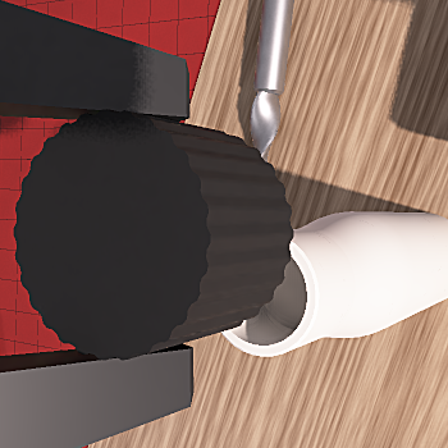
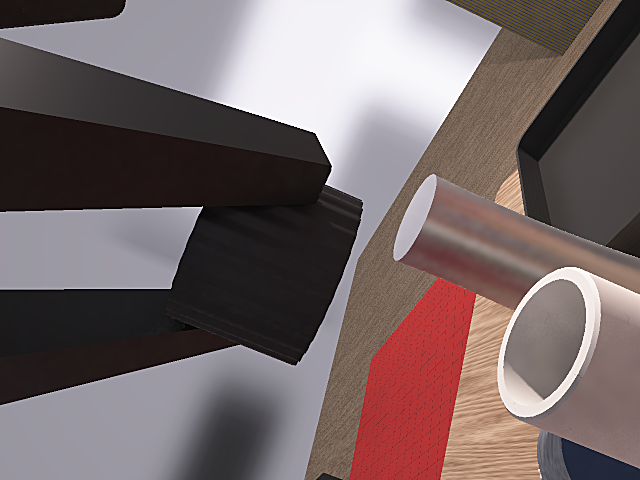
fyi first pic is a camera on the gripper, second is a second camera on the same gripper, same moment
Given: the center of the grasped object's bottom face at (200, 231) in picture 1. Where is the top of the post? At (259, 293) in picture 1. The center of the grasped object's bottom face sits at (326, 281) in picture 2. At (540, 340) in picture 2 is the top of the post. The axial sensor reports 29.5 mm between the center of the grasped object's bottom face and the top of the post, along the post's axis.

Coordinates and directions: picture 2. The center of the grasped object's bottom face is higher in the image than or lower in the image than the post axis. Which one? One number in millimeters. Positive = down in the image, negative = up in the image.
4.1
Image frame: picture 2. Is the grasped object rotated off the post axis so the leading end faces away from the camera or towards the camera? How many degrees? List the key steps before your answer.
If it were straight, the grasped object would be seen about 83° from end-on
It's seen about 83° from end-on
Its rear end leans 83 - 83 = 0°
Answer: 0 degrees
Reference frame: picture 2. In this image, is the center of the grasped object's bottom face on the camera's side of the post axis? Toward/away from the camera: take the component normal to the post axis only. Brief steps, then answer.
Picture 2: leading end at (326, 281), post at (540, 340)
Picture 1: leading end at (200, 231), post at (259, 293)
Let g be the gap along the axis, d the offset away from picture 2's camera, and s the offset downward in picture 2
s ≈ 4.1 mm
In picture 2 it looks 31.9 mm out along the axis: 0.87 g + 0.49 d - 0.01 s = 31.9
In picture 1 it looks 6.0 mm out along the axis: 0.47 g - 0.76 d + 0.45 s = 6.0
Solving: g = 29.5 mm, d = 12.8 mm
Answer: No
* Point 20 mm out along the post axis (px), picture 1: (199, 306)
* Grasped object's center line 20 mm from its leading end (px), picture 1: (104, 234)
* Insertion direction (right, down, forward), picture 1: [0.48, -0.01, 0.88]
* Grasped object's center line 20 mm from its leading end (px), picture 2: (207, 232)
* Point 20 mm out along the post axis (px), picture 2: (411, 286)
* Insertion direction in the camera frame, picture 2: [0.92, 0.39, 0.10]
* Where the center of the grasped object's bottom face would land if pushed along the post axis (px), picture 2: (492, 350)
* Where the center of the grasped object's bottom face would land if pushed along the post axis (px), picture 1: (291, 227)
